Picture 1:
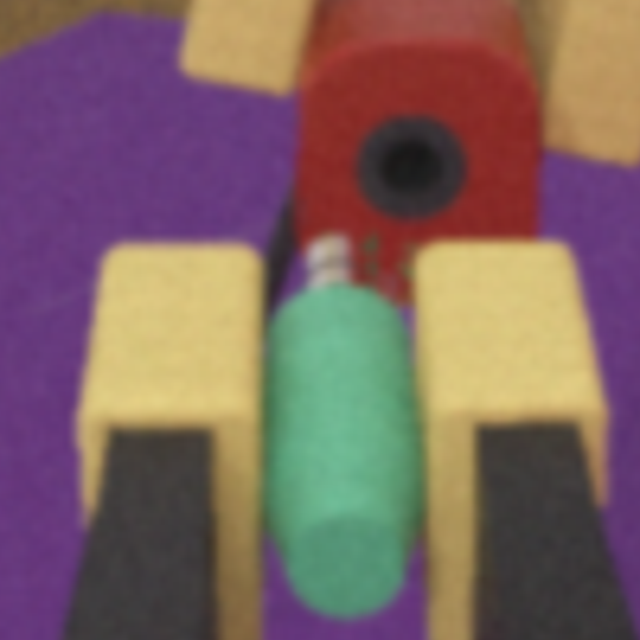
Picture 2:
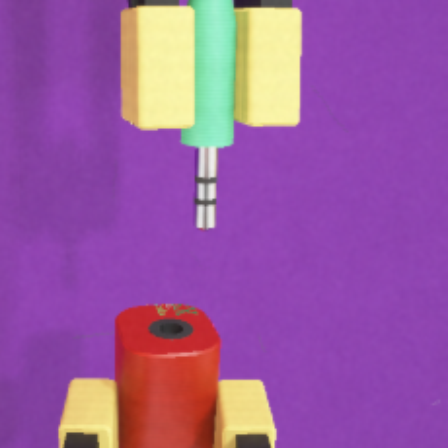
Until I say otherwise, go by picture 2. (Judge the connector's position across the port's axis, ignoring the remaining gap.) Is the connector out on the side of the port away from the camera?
Yes
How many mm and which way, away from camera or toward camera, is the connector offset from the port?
1.6 mm away from the camera.
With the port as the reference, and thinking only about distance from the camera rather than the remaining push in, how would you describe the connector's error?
Further from the camera than the target
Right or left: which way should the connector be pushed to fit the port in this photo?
It should be pushed to the left.
